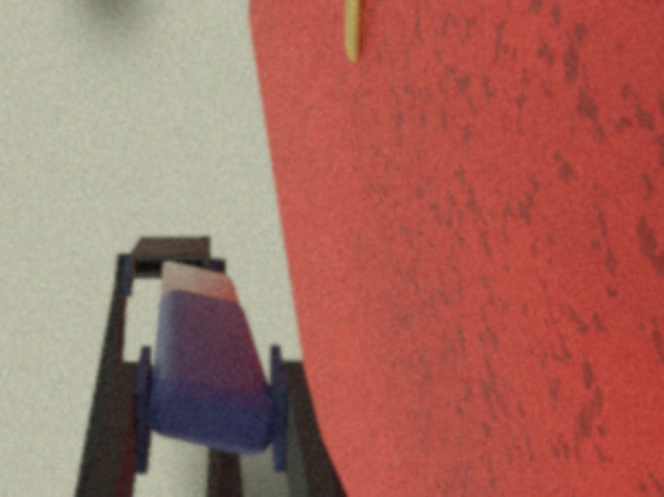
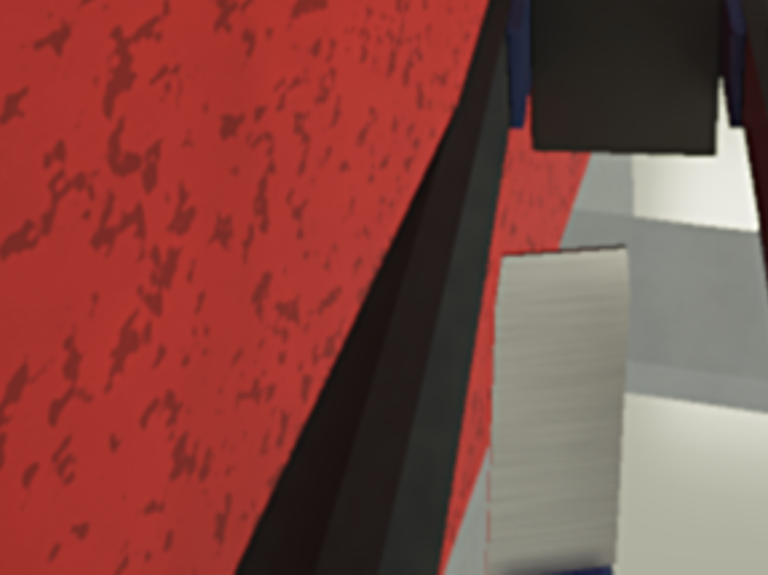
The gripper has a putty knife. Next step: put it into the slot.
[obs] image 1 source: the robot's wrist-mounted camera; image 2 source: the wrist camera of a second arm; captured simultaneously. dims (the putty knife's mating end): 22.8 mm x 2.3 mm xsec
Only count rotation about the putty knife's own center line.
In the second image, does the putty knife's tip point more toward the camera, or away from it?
Toward

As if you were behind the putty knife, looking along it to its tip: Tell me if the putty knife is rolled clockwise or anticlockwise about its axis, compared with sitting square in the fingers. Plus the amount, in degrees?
14° clockwise
